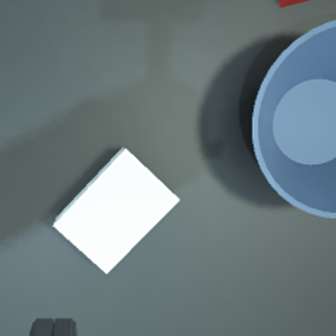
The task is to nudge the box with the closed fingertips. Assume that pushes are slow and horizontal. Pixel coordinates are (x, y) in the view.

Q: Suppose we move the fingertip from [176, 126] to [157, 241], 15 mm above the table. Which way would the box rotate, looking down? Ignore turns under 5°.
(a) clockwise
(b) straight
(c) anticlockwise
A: a
